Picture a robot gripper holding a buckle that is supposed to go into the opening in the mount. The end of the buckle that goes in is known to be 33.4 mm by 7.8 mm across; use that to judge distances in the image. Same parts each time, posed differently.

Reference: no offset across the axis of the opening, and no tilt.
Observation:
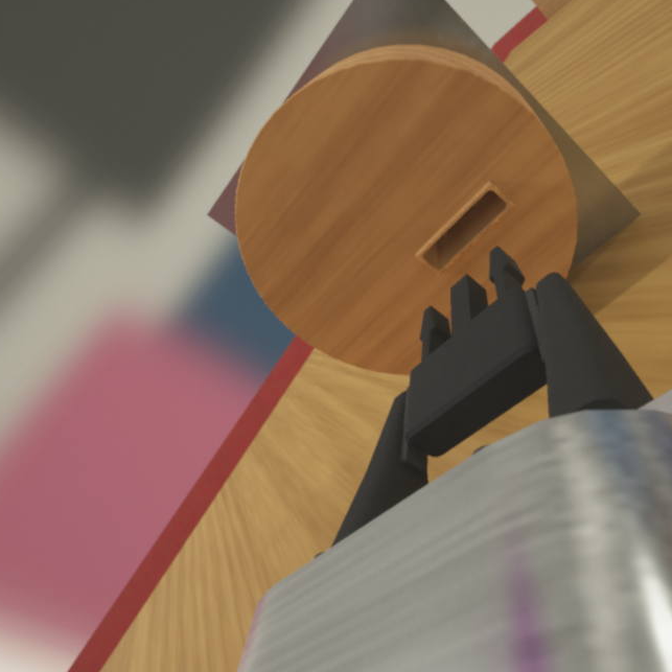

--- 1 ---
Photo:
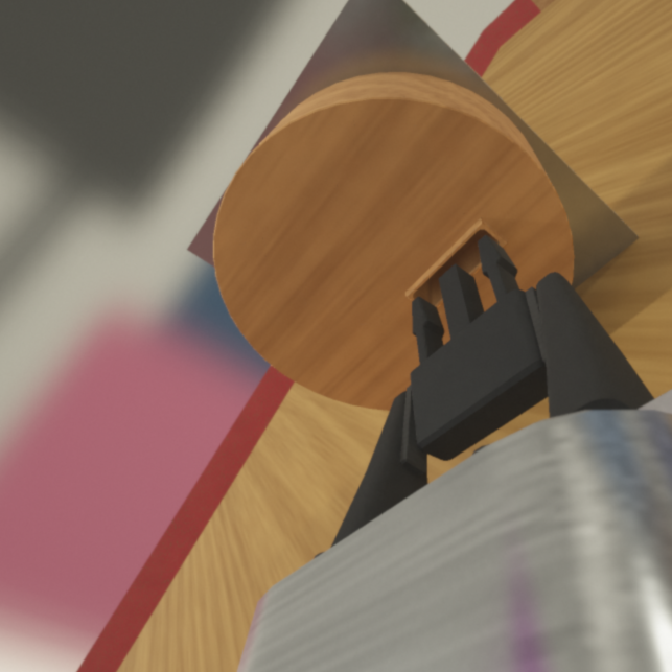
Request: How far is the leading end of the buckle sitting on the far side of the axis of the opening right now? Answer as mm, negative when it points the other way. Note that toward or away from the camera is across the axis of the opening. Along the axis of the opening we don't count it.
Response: -11.6

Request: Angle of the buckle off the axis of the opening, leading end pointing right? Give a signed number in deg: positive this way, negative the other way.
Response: -5
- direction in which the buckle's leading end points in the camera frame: [-0.08, -0.67, 0.74]
